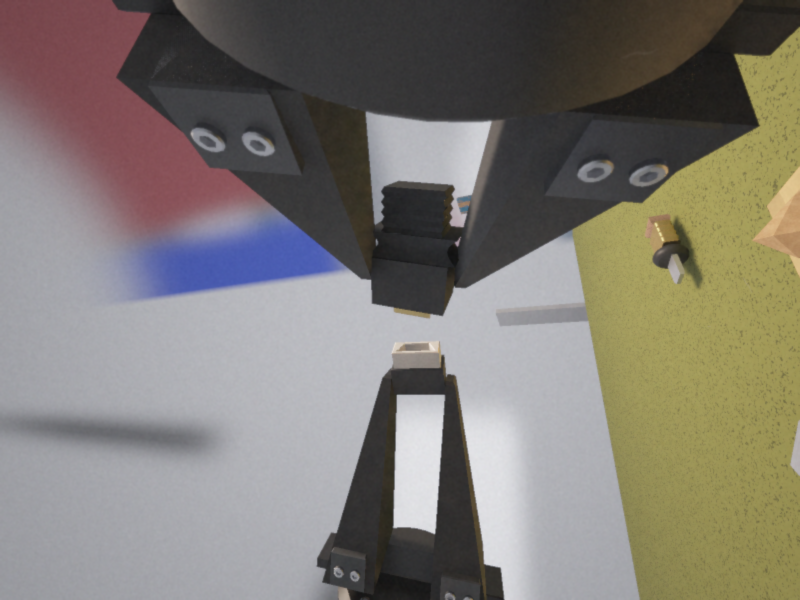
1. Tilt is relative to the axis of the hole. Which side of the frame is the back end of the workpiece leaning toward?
Right
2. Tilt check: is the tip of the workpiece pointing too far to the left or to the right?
left
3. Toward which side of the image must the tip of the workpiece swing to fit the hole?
Right
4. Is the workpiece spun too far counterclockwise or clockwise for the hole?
Clockwise
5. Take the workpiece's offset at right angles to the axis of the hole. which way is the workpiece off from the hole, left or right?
right
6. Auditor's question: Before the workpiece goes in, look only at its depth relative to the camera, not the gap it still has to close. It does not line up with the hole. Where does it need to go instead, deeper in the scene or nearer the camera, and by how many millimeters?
Deeper in the scene, 3.6 mm
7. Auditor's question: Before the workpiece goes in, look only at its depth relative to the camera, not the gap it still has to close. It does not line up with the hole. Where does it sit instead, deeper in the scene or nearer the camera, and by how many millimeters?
Nearer the camera, 3.6 mm
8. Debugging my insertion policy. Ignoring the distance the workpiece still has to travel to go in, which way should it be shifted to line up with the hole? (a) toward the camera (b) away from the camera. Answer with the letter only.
b
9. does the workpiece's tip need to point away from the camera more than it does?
no
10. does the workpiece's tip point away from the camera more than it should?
yes
